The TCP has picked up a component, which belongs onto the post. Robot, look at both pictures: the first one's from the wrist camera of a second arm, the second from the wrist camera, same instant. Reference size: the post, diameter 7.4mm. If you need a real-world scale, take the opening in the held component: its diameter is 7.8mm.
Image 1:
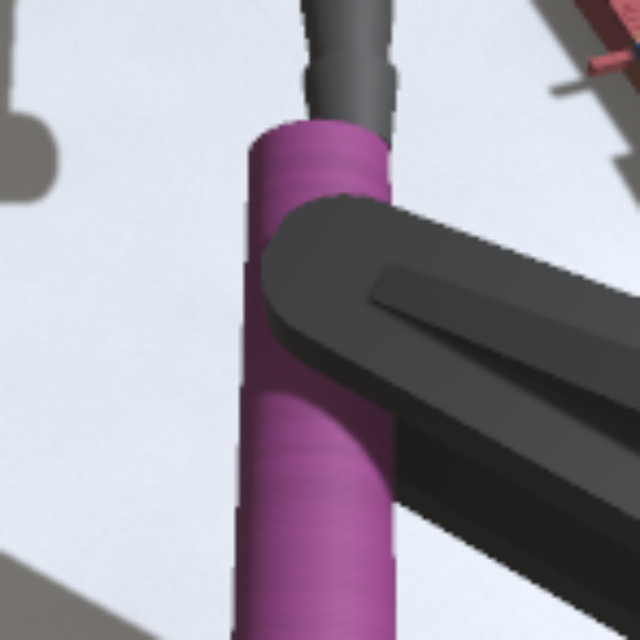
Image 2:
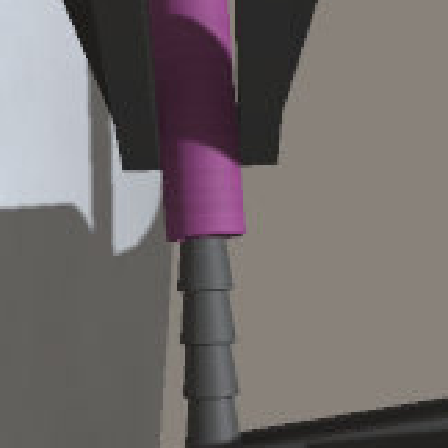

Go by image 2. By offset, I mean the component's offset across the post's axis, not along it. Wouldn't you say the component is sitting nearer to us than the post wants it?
No
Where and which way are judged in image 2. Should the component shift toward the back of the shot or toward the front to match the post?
Toward the front
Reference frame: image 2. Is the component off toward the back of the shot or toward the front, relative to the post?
Toward the back
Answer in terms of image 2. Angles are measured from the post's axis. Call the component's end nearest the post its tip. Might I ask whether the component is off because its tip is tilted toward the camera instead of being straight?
Yes
